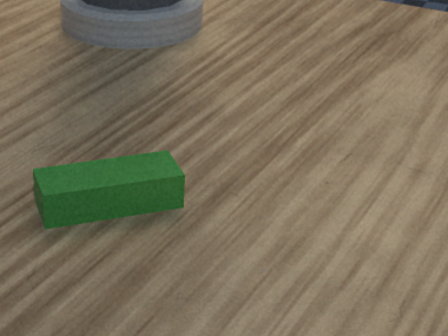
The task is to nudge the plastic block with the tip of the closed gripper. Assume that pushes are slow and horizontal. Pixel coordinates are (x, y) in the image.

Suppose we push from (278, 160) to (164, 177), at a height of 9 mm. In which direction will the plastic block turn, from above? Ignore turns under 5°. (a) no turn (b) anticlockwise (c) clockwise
a
